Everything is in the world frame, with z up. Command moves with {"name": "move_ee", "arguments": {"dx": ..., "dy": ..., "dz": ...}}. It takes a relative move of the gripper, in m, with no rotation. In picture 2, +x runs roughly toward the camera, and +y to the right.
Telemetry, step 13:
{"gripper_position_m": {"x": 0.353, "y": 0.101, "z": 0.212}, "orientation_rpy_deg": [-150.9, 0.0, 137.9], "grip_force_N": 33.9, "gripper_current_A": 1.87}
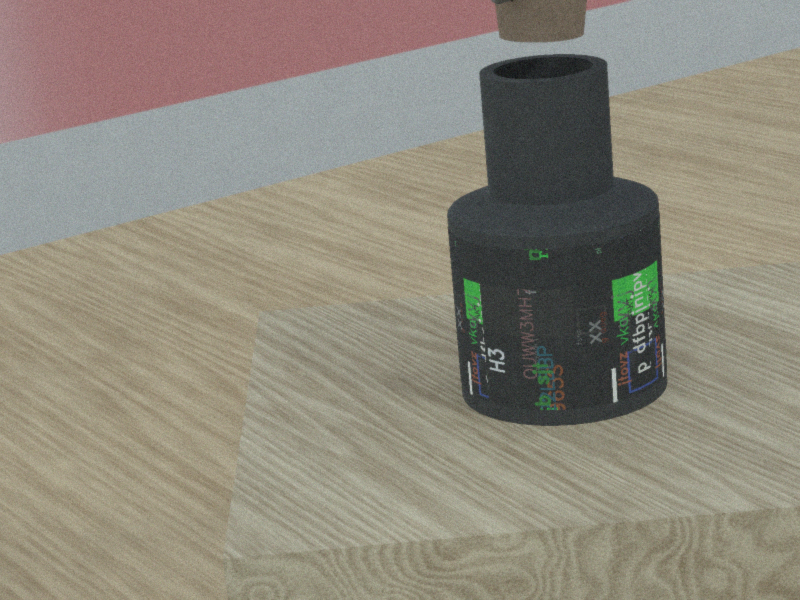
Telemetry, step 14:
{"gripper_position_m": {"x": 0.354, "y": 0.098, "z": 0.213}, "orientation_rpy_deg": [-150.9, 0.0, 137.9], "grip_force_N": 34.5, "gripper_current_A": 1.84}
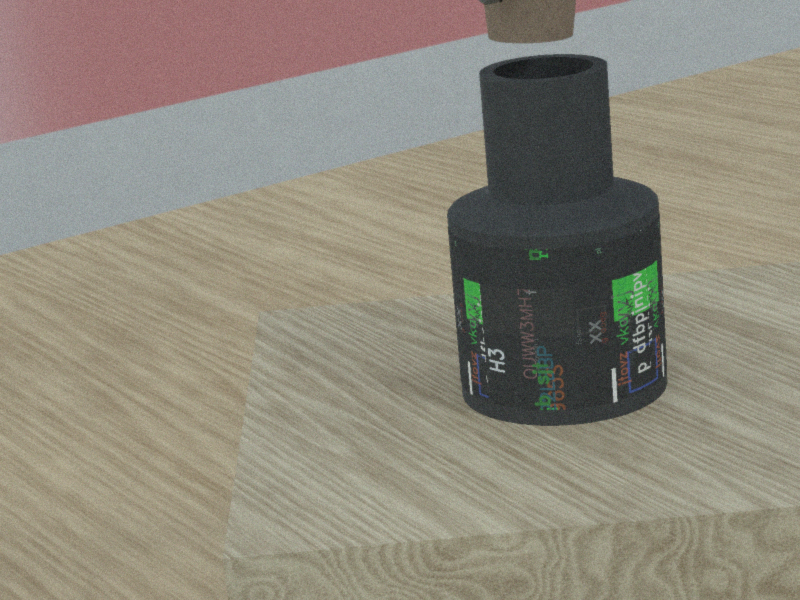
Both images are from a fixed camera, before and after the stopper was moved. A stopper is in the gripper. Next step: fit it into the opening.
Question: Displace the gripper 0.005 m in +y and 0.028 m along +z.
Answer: {"name": "move_ee", "arguments": {"dx": 0.000, "dy": 0.005, "dz": 0.028}}
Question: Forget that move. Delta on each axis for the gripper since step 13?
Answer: {"x": 0.001, "y": -0.003, "z": 0.001}
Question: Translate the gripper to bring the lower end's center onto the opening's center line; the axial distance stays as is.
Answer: {"name": "move_ee", "arguments": {"dx": -0.001, "dy": 0.002, "dz": 0.000}}
